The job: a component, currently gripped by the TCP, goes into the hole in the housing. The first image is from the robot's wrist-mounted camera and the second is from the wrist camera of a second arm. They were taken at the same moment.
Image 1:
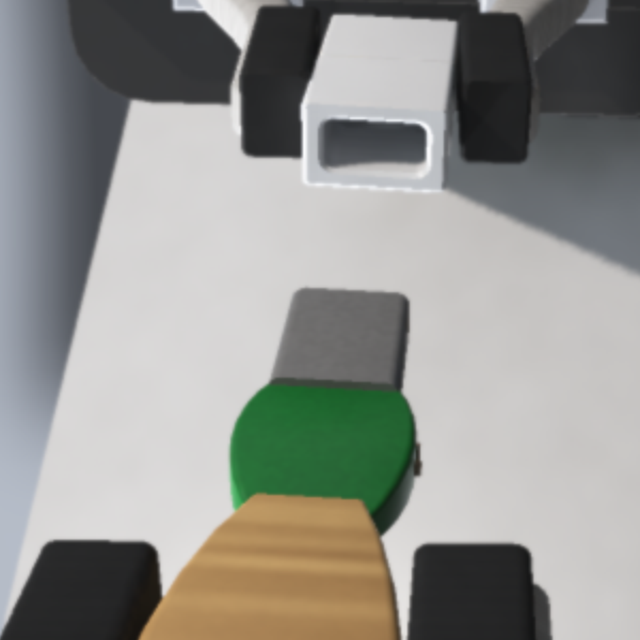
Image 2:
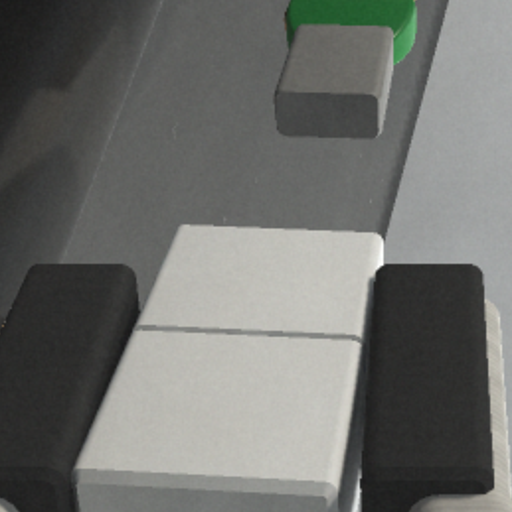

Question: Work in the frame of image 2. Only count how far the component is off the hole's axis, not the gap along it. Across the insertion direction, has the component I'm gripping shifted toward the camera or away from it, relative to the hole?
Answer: It has shifted away from the camera.
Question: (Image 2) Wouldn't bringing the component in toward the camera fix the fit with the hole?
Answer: Yes
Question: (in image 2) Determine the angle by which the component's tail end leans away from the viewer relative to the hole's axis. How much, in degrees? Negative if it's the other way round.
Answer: -1
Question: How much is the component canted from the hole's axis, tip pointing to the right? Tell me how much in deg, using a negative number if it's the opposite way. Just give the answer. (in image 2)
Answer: 1
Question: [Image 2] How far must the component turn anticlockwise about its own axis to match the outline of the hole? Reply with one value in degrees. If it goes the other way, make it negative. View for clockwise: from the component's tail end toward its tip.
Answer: 0
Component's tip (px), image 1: (351, 313)
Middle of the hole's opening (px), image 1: (374, 147)
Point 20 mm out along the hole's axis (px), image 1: (351, 248)
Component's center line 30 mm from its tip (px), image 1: (304, 558)
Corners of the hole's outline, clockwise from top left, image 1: (322, 119), (427, 125), (425, 175), (322, 169)
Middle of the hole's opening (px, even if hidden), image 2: (282, 282)
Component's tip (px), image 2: (327, 115)
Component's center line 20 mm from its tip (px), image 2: (352, 17)
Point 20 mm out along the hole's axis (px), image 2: (323, 139)
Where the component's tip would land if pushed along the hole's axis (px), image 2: (272, 304)
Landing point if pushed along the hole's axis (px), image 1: (382, 165)
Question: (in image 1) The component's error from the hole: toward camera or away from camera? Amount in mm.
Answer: Away from camera, 1.9 mm.
